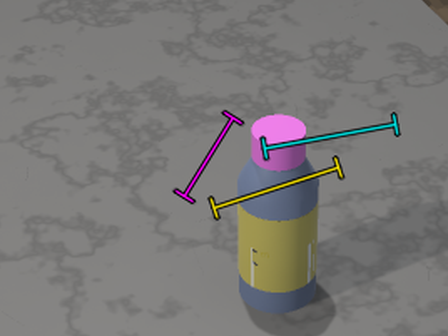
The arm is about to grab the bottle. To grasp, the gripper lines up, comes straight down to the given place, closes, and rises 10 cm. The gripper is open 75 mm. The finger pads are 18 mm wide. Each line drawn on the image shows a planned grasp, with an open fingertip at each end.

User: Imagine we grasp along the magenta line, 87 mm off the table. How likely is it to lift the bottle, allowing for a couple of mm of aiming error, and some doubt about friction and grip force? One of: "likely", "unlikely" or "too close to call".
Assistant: unlikely
